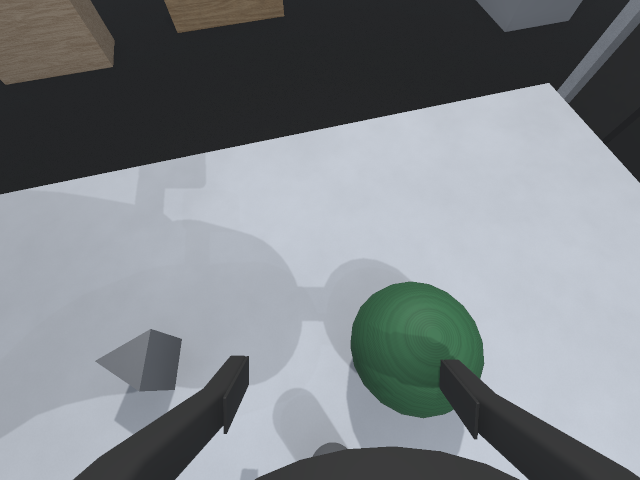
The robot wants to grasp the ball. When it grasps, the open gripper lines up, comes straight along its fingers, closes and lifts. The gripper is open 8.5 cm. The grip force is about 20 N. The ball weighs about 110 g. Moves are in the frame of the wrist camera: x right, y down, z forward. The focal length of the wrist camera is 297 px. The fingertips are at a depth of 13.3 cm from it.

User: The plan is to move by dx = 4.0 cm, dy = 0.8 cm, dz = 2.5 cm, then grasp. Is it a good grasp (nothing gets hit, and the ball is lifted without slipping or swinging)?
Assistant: Yes.
